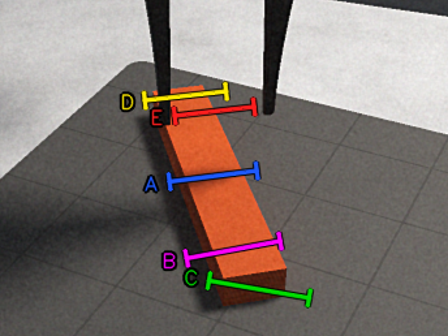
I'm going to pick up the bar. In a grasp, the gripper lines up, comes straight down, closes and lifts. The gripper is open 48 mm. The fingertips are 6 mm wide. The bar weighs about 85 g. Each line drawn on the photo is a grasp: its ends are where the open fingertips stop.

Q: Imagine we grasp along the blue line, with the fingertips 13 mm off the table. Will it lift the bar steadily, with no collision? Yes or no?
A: Yes
